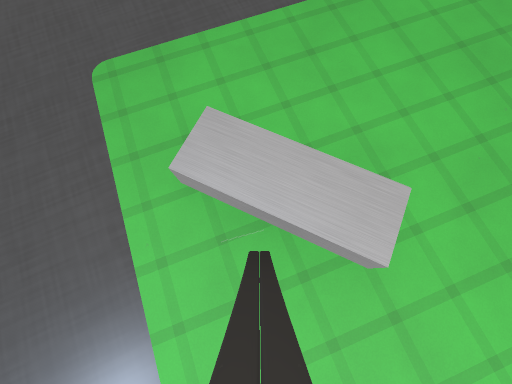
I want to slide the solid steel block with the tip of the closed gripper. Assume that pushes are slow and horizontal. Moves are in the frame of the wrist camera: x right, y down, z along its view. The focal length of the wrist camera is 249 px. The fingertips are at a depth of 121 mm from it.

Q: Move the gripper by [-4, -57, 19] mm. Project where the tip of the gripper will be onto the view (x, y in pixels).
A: [252, 147]

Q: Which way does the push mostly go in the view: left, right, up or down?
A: up

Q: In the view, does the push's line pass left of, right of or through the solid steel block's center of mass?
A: Left of it

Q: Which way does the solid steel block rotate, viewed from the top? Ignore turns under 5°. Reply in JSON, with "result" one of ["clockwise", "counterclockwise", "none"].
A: {"result": "clockwise"}

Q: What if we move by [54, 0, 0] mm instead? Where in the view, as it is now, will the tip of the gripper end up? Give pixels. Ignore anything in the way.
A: [370, 257]
